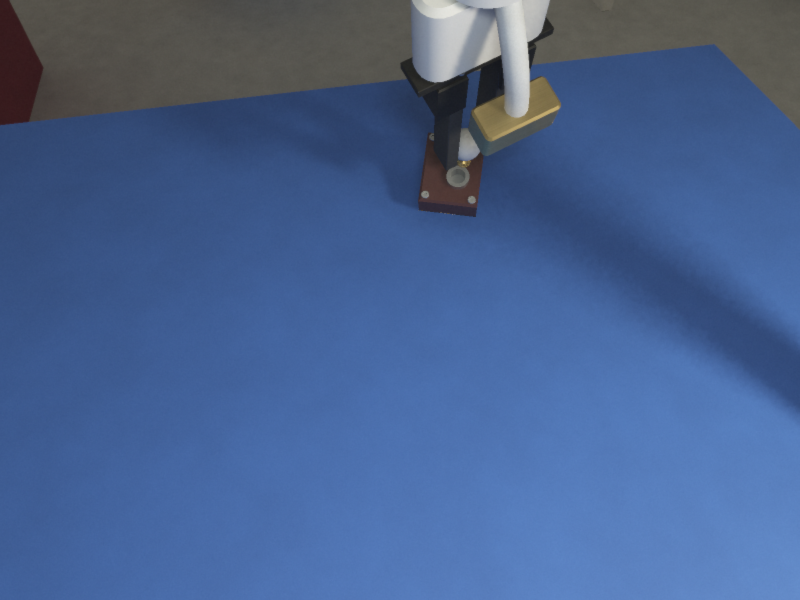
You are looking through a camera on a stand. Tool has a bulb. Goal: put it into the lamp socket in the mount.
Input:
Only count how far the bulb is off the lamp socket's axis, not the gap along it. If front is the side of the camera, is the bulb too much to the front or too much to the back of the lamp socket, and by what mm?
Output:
Too much to the back, 4.3 mm.
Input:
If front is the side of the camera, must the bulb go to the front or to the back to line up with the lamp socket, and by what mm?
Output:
To the front, 4.3 mm.
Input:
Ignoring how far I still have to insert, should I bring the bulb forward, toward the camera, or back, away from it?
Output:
I should bring it forward.
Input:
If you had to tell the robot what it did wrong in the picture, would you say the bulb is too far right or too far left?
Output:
I'd say it's too far right.
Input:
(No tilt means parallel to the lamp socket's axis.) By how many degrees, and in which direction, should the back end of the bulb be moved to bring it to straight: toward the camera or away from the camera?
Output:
5°, toward the camera
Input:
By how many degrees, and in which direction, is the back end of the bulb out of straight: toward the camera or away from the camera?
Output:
5°, away from the camera
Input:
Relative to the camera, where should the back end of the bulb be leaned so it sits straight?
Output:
Toward the camera
